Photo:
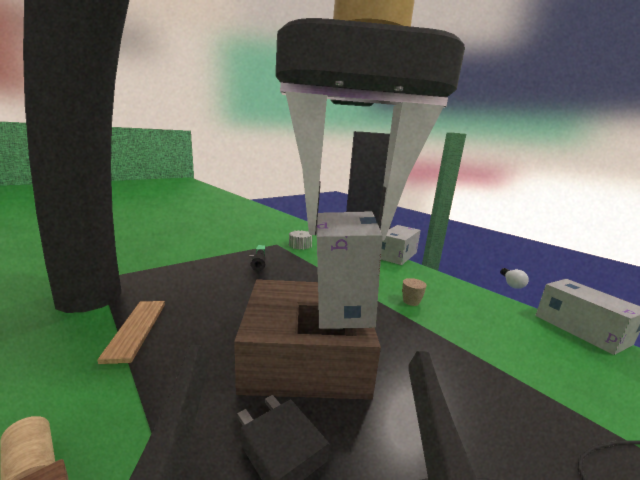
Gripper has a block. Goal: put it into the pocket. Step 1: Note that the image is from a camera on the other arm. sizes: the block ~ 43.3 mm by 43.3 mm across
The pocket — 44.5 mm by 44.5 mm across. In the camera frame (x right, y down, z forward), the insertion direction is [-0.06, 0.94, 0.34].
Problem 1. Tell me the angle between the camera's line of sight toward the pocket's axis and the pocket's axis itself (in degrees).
57.6 deg
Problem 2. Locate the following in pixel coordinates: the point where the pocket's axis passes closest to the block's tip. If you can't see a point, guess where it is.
(325, 308)
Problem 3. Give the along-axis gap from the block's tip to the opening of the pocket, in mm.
8.9 mm
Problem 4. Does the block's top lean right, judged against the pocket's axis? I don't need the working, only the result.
no
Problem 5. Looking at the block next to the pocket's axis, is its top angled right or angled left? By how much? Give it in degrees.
left, 4.2 deg
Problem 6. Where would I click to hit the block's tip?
(345, 310)
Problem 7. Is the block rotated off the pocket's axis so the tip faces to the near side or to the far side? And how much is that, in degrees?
far side, 7.6 deg
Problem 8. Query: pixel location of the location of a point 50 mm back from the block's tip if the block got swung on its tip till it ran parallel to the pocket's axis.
(351, 254)
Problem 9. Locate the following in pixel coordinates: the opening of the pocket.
(324, 317)
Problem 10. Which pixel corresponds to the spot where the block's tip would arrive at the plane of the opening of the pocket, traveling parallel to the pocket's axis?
(344, 319)
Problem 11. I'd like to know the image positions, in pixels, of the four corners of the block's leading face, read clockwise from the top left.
(319, 296), (367, 295), (374, 327), (319, 328)
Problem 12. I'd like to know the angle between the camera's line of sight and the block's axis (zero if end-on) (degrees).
51.6 deg
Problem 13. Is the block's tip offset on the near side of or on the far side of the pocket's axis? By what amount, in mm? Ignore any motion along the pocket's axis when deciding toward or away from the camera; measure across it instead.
near side, 0.1 mm
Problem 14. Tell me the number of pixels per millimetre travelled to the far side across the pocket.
0.7
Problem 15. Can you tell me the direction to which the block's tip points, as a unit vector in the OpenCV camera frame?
[0.03, 0.89, 0.45]
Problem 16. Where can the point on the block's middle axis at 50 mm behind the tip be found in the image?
(346, 258)
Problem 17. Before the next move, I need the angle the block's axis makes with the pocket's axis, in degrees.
8.6 deg
